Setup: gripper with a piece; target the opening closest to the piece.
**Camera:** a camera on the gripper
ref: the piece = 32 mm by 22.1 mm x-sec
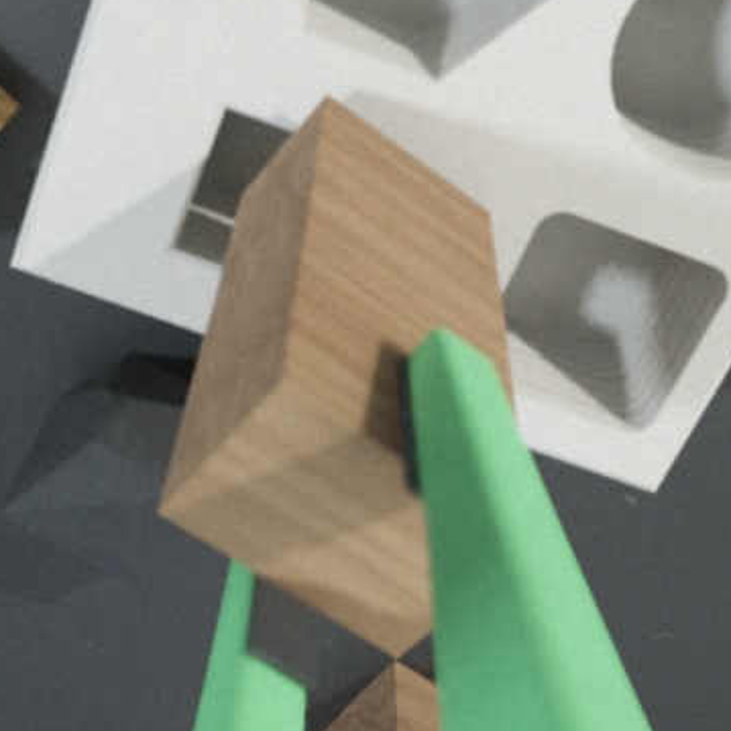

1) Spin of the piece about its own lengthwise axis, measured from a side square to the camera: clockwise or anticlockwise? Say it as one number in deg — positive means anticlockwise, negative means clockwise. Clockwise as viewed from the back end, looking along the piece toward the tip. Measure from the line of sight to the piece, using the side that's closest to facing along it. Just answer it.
-35.0
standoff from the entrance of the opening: 3.5 mm
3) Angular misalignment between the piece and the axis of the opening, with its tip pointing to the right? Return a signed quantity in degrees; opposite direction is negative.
+1.9
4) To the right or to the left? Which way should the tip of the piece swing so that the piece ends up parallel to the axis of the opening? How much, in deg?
left, 1.9 deg
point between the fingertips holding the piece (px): [358, 451]
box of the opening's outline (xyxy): [172, 108, 439, 324]
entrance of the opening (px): [303, 220]
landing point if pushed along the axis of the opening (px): [365, 194]
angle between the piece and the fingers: 6.6 deg
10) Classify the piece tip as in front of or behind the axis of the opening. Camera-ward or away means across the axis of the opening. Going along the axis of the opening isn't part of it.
in front
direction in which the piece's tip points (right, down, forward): [0.09, -0.47, 0.88]
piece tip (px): [365, 202]
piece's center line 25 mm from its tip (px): [359, 288]
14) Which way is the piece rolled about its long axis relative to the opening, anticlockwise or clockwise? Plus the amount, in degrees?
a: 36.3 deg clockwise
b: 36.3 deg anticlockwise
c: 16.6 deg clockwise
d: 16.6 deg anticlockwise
c
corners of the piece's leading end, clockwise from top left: [327, 93], [490, 211], [400, 303], [242, 194]
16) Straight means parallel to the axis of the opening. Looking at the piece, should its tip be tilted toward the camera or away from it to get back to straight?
away
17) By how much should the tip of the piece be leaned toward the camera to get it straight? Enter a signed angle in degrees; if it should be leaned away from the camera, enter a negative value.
-6.3°
